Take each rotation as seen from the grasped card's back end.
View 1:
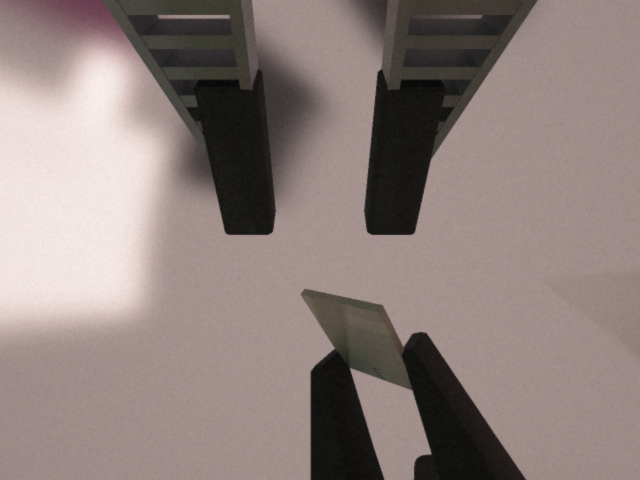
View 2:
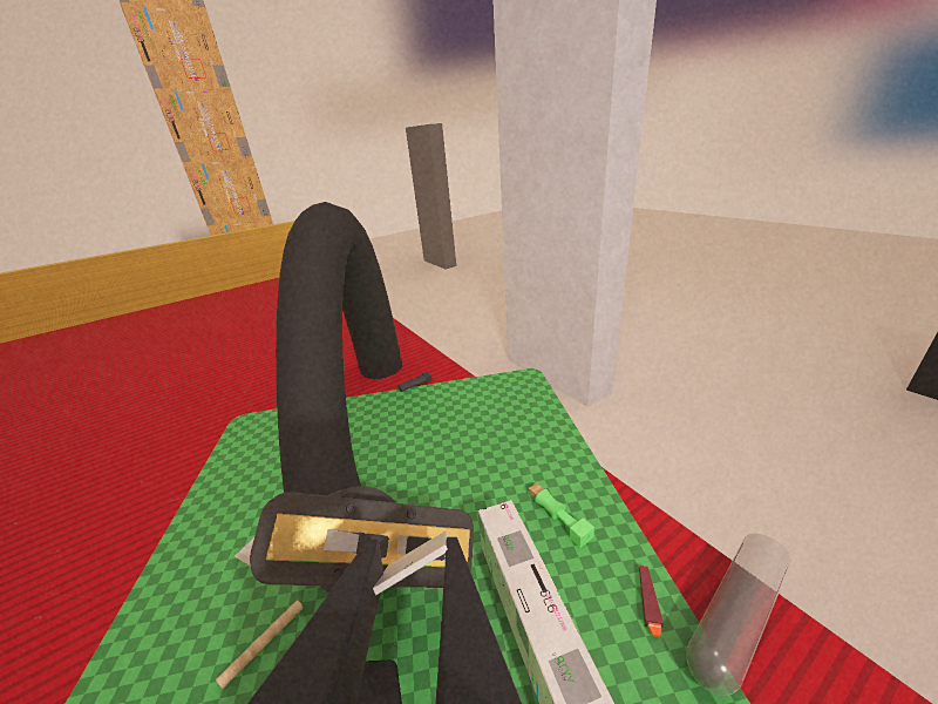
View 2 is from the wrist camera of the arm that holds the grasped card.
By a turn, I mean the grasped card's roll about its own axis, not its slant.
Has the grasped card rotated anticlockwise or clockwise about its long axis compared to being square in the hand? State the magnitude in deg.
27 degrees anticlockwise
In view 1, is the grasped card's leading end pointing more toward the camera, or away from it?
toward
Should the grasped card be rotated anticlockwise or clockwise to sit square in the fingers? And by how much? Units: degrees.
27 degrees clockwise
